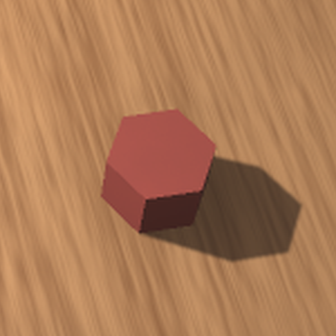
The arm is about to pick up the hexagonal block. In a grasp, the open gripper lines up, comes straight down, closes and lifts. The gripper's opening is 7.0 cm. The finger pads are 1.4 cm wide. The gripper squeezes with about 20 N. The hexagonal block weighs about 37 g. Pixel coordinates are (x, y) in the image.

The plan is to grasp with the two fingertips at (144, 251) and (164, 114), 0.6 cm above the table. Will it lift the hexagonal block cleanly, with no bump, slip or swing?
Yes
